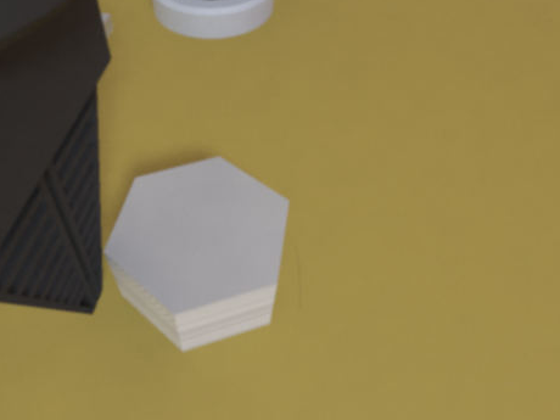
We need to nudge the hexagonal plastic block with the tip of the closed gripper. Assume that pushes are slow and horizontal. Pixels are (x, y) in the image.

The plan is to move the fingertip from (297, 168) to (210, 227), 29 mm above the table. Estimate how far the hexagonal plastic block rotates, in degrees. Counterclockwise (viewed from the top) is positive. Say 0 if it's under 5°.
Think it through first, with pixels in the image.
In the image, it goes mostly left.
The center of mass is at (201, 249). Projected to the push's height, it's at (200, 234).
The push's line passes through the center of mass.
Pushing left, through the center of mass, slides it with almost no turn.
Answer: 0
